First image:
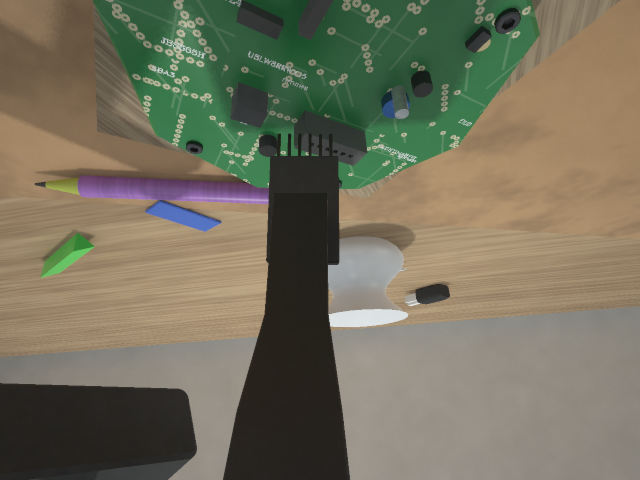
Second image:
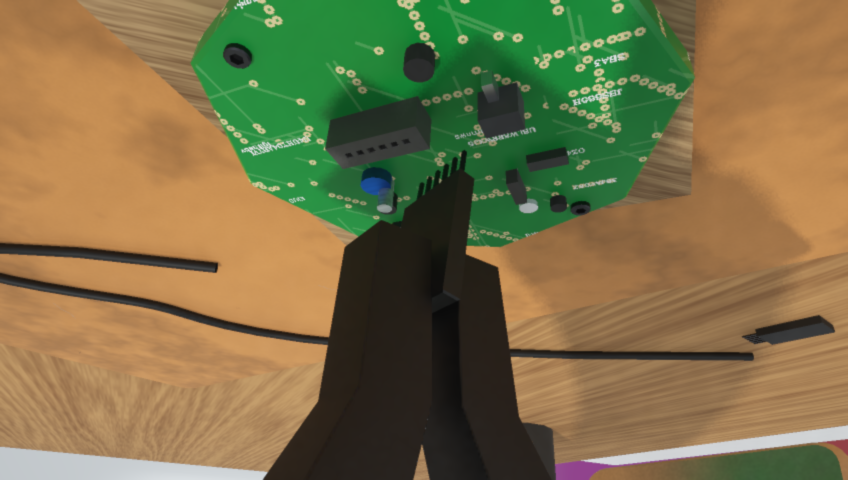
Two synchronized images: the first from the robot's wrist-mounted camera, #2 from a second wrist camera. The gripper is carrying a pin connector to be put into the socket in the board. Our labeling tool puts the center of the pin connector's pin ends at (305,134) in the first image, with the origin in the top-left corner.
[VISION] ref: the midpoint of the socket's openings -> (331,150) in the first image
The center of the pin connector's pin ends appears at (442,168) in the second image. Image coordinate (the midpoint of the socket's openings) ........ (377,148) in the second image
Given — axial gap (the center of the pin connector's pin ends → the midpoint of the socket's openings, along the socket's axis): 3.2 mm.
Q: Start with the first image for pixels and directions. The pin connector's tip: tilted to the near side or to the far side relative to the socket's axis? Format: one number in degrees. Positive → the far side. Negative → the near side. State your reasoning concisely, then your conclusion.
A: Tip at (305,134)
10 mm back along its center line: (304,171)
If it were straight, that would be at (306,168)
The difference has a component of 3.8 px to the far side
At about 2.41 px/mm, that's 3.8 / 2.41 = 1.6 mm
Its back end leans asin(1.6 / 10) = 9° that way, so its tip points to the near side
Final answer: -9
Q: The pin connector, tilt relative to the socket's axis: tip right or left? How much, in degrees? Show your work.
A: Tip at (305,134)
10 mm back along its center line: (304,171)
If it were straight, that would be at (306,168)
The difference has a component of 2.2 px left
At about 4.19 px/mm, that's 2.2 / 4.19 = 0.5 mm
Its back end leans asin(0.5 / 10) = 3° that way, so its tip points right
Final answer: 3 degrees right
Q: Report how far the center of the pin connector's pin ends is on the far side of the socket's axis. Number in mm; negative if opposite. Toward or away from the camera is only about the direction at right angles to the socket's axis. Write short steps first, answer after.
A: The first image: tip at (305,134), socket at (331,150)
The second image: tip at (442,168), socket at (377,148)
Let g be the gap along the axis, d the offset away from the first image's camera, and s the offset to the right in the first image
s ≈ -6.7 mm
In the first image it looks -4.4 mm out along the axis: 0.8 g + 0.6 d + 0.02 s = -4.4
In the second image it looks 13.1 mm across the axis (right is positive): -0.89 d - 0.47 s = 13.1
Solving: g = 3.1 mm, d = -11.2 mm
Final answer: -11.2
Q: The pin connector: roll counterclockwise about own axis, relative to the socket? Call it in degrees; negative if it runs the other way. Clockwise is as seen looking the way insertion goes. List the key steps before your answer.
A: Across its tip, its midline runs from (277,134) to (332,134)
Matched to the socket, that would run from (279,127) to (328,141)
So it's rolled about 29° counterclockwise
Final answer: +29
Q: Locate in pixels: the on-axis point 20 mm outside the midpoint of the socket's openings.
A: (336,214)
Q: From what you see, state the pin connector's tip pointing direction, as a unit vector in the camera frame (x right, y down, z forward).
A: [0.00, -0.97, 0.24]
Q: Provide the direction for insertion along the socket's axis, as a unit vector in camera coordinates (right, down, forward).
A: [-0.05, -0.92, 0.39]
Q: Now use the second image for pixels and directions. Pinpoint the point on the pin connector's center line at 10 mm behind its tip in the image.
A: (435,206)
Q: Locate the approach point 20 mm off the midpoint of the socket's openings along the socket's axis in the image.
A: (366,236)
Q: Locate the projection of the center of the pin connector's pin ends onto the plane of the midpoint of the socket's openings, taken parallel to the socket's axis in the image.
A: (442,155)
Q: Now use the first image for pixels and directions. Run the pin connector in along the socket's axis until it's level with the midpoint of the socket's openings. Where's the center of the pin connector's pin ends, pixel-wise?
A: (304,124)
